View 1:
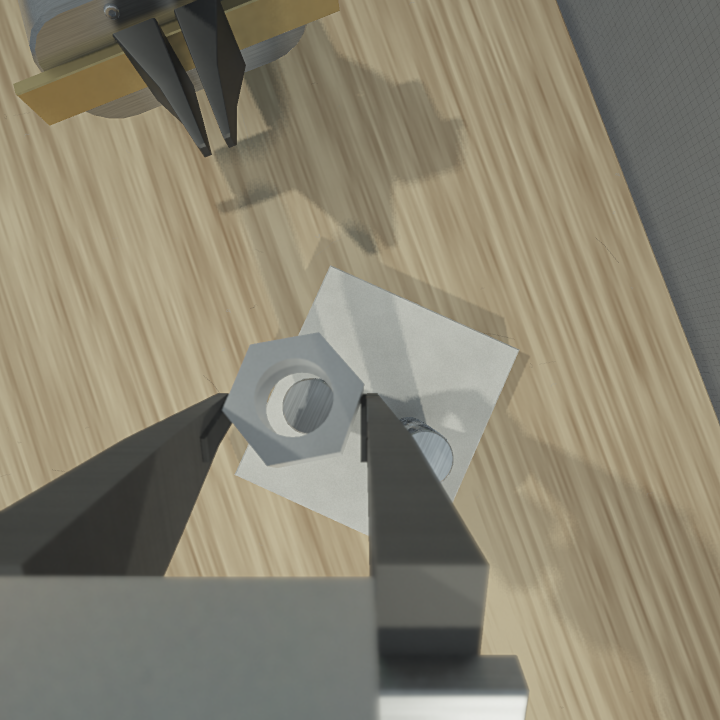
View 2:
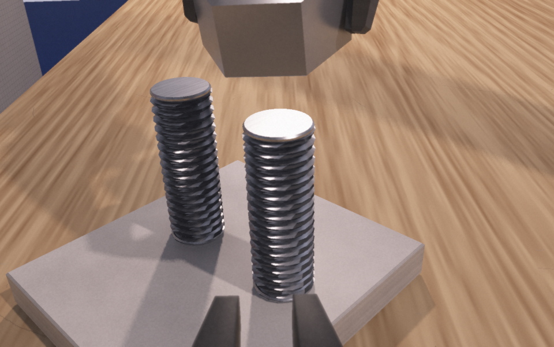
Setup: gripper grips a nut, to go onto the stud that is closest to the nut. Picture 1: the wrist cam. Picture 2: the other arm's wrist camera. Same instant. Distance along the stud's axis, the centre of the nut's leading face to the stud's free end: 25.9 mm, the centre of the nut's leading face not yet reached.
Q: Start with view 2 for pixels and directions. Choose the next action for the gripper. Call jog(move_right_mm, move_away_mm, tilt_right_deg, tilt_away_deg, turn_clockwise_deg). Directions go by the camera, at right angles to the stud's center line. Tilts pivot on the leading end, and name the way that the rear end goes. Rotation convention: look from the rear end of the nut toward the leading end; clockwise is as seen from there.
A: jog(0.1, 1.5, 4, 11, 0)
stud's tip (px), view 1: [310, 406]
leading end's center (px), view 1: [301, 406]
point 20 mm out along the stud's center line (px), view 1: [304, 409]
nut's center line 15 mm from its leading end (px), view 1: [296, 399]
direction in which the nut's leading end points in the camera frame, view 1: [-0.01, 0.25, 0.97]
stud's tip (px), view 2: [278, 122]
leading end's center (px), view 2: [275, 43]
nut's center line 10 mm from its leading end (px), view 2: [271, 10]
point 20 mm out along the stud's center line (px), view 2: [276, 61]
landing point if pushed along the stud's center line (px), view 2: [278, 124]
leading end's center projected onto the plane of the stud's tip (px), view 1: [309, 403]
